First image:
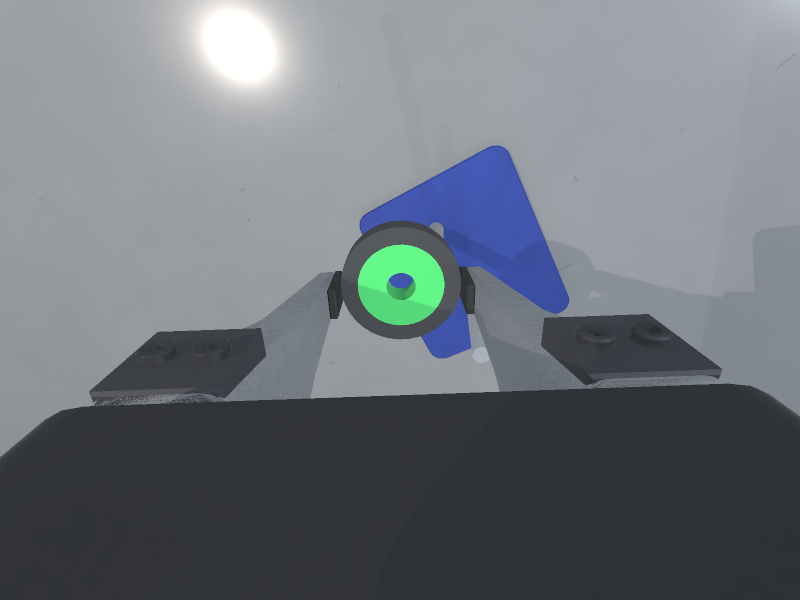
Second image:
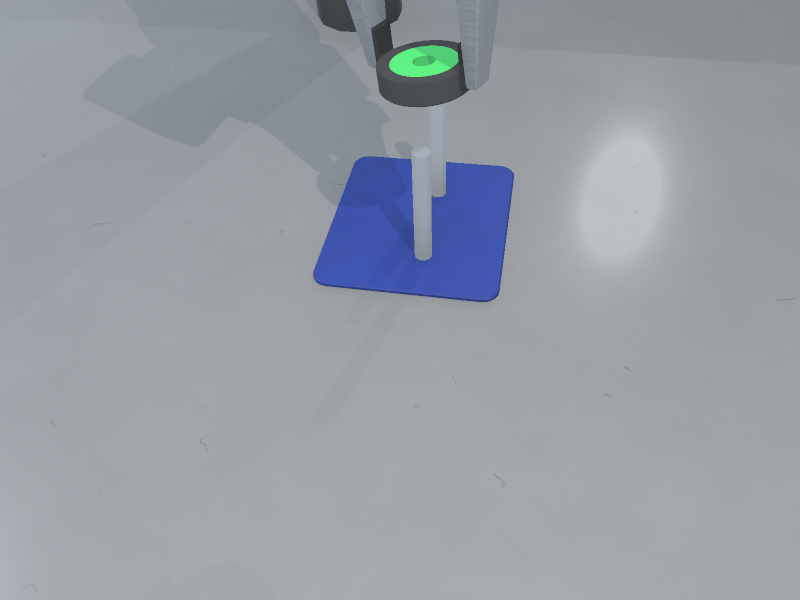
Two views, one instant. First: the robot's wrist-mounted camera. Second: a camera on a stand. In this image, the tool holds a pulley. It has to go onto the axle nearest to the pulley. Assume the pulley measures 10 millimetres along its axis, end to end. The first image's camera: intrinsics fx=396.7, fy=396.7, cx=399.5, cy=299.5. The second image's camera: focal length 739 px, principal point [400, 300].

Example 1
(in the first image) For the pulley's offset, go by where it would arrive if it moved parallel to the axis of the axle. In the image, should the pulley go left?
No
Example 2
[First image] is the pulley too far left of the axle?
yes
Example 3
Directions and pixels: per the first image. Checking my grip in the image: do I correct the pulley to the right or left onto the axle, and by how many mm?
Right, 12.1 mm
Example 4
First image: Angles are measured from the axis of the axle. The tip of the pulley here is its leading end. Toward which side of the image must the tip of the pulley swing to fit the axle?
Right
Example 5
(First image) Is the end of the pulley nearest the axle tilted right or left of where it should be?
left
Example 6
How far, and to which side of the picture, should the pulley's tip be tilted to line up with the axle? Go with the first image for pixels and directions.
6° to the right
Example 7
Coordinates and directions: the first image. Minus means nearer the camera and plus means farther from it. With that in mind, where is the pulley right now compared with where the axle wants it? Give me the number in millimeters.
-7.5 mm
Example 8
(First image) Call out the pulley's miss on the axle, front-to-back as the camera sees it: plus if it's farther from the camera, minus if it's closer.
-7.5 mm
